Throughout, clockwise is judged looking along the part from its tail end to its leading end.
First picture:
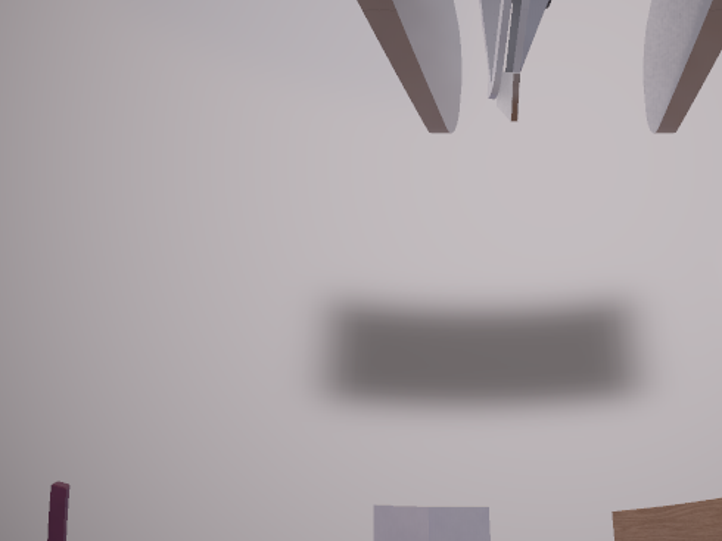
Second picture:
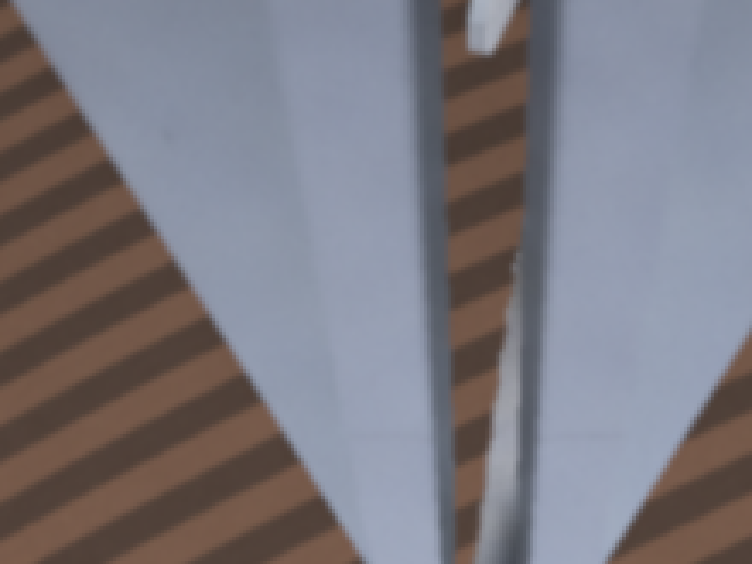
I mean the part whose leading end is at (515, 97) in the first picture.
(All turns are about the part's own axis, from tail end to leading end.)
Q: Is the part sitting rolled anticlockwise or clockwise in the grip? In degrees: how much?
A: 7° clockwise
